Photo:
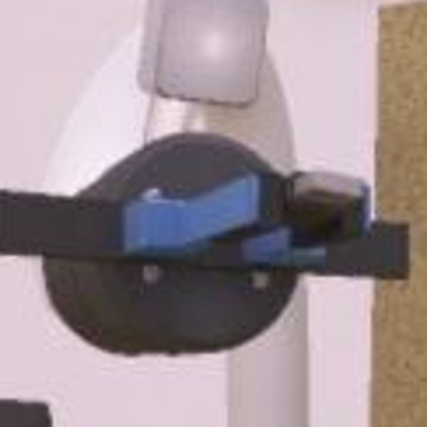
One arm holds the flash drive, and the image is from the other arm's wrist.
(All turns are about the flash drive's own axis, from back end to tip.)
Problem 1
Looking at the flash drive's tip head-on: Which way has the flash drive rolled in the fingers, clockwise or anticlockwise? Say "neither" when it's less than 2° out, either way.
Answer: Clockwise
